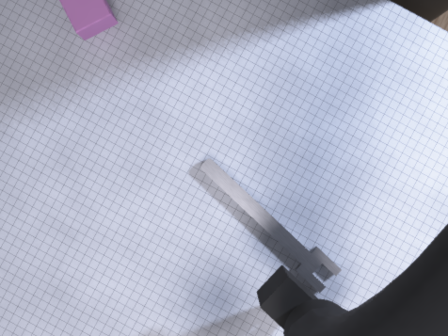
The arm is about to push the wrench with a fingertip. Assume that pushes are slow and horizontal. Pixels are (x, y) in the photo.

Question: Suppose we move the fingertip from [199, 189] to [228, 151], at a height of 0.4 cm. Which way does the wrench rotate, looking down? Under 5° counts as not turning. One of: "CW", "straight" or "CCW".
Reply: CW
